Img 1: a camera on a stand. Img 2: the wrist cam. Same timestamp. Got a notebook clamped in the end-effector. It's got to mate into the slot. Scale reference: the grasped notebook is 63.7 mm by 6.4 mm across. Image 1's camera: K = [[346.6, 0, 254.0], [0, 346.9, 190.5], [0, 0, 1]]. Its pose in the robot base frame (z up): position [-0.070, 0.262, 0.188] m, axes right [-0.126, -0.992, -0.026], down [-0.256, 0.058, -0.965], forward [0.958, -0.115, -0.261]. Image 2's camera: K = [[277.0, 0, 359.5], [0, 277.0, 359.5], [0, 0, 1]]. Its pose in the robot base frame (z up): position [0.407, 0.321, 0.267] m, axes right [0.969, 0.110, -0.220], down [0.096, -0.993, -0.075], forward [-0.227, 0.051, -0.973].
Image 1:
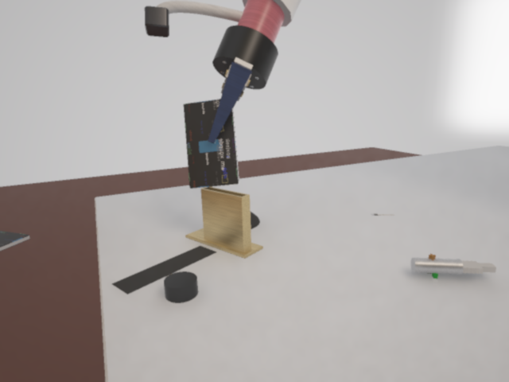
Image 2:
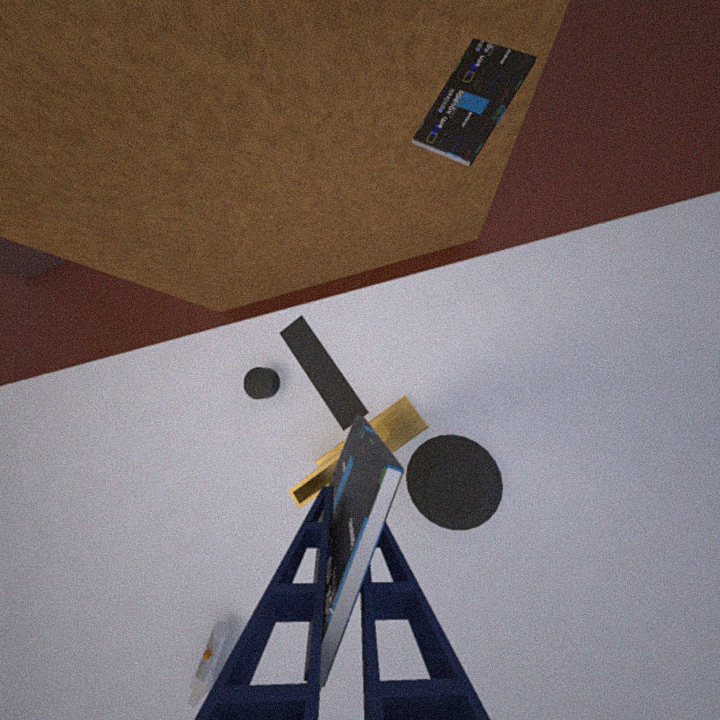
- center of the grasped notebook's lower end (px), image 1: [214, 186]
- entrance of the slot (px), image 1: [224, 191]
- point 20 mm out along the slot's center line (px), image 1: [223, 175]
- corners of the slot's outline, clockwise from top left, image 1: [203, 188], [208, 187], [247, 194], [241, 196]
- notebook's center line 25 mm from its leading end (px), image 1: [212, 166]
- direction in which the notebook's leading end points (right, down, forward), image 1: [0.08, 1.00, -0.05]
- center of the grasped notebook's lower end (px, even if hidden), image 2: [343, 459]
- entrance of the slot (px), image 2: [331, 472]
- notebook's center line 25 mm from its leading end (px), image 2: [344, 472]
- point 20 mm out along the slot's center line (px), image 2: [321, 482]
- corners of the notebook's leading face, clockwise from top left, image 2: [357, 415], [362, 417], [328, 505], [322, 503]
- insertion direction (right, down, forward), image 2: [0.22, 0.07, 0.97]
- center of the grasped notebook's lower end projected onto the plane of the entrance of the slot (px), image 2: [345, 457]
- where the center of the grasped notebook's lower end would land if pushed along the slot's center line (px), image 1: [214, 190]
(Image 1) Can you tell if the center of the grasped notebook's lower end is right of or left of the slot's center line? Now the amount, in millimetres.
12 mm left
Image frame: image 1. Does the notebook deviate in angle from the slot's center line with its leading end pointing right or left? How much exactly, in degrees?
1.4 degrees right
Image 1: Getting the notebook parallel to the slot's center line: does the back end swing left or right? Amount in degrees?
1.4 degrees right
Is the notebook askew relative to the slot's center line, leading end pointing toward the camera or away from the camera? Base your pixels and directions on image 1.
toward
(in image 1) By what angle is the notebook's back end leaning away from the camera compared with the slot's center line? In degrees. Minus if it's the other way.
18.1
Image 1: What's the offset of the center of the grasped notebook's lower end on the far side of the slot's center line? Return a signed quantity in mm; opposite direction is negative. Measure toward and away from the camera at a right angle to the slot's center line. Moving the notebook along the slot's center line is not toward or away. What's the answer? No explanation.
8
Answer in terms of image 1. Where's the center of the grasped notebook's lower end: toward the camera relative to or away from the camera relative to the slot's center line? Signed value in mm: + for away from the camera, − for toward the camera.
8
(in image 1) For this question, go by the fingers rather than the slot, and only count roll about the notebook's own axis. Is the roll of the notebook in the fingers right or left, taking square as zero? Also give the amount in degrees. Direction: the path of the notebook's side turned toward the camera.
19.9 degrees left
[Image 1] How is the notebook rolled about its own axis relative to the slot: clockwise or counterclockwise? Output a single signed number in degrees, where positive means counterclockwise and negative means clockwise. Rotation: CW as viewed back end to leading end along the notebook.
31.5
